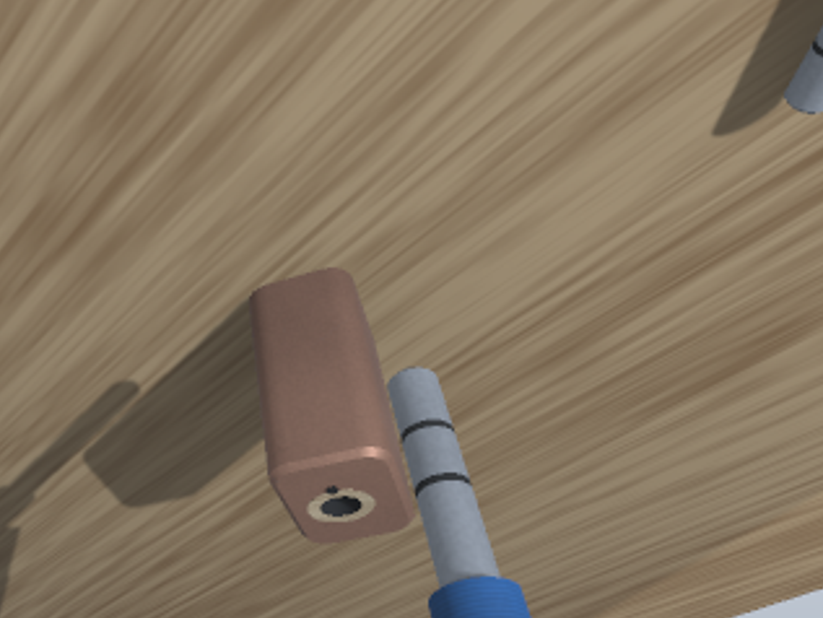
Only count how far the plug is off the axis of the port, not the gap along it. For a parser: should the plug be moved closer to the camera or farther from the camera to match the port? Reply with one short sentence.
It should be moved farther from the camera.
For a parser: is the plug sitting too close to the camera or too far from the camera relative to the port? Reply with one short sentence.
It is too close to the camera.
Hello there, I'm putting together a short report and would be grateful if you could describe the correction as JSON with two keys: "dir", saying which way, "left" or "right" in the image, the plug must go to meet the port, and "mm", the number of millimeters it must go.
{"dir": "left", "mm": 13.5}
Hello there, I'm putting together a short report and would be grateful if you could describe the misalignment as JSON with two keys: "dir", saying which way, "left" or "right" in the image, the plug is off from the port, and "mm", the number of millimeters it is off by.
{"dir": "right", "mm": 13.5}
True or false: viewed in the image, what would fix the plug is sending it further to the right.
False
